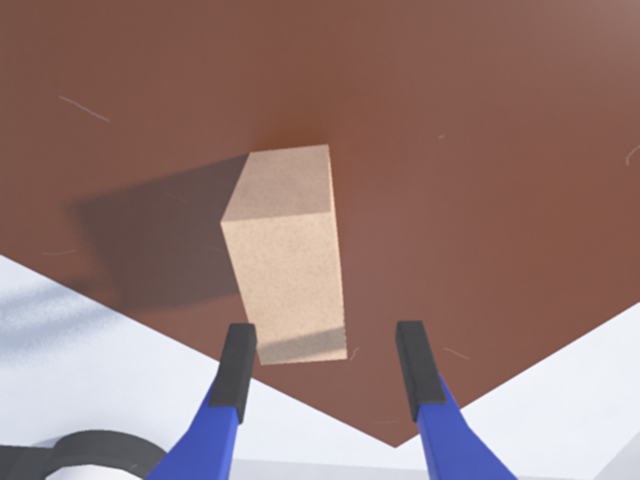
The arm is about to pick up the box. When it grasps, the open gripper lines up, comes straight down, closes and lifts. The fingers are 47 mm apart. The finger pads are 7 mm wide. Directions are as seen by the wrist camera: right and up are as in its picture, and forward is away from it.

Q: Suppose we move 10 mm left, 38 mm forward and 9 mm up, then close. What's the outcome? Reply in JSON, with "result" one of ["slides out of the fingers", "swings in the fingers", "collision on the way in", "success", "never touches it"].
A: {"result": "success"}

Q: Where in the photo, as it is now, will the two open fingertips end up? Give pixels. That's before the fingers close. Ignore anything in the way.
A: (248, 291) and (355, 290)

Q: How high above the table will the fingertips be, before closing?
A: 24 mm
